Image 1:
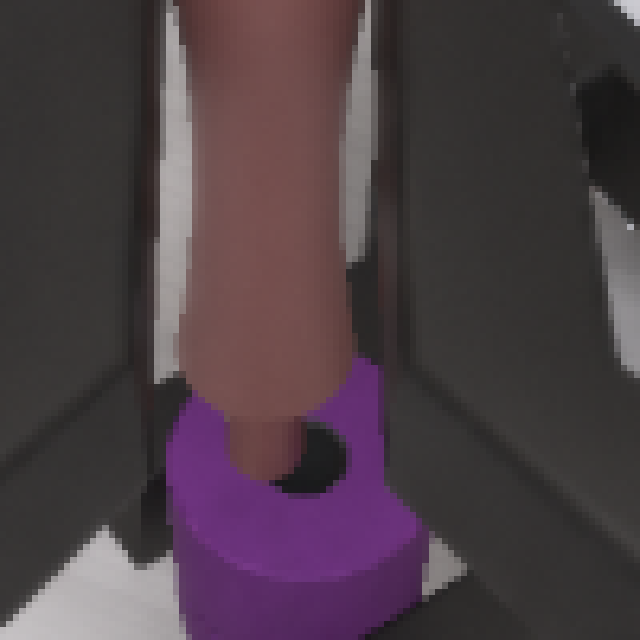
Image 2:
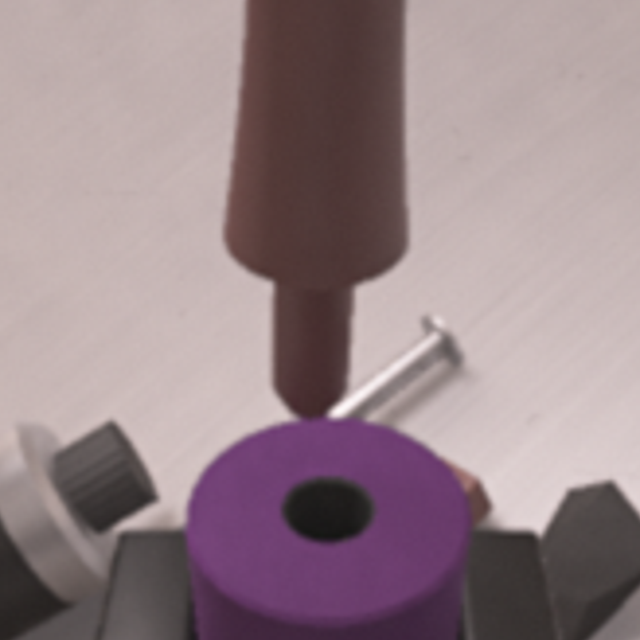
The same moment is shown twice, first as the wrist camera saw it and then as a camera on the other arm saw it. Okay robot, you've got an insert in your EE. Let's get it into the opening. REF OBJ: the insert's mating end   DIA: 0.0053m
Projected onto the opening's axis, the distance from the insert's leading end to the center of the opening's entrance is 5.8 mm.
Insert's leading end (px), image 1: (264, 461)
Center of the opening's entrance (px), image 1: (304, 456)
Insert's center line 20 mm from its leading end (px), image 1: (266, 293)
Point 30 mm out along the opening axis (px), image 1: (312, 217)
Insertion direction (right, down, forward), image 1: [-0.02, 0.74, 0.68]
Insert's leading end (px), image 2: (309, 403)
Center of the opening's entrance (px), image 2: (328, 508)
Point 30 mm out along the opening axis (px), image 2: (330, 119)
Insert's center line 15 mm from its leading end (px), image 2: (316, 222)
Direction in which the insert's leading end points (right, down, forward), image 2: [-0.04, 0.65, 0.76]
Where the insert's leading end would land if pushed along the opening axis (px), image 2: (310, 464)
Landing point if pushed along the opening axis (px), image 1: (264, 500)
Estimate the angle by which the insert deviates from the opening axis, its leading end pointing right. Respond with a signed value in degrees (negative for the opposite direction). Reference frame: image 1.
0
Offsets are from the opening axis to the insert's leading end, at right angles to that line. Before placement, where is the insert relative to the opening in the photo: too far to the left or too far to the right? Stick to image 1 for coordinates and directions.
It's too far to the left.
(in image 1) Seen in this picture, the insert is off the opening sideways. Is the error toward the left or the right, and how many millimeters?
Toward the left, 2.8 mm
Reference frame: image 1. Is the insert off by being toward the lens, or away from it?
Toward the lens, 3.7 mm.
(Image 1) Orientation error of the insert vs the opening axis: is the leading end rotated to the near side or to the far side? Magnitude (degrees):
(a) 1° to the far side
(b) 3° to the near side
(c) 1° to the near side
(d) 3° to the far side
b
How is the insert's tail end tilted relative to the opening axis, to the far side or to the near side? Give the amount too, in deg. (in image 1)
Far side, 3°
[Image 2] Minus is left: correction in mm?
1.3 mm
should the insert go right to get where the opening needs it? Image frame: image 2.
yes
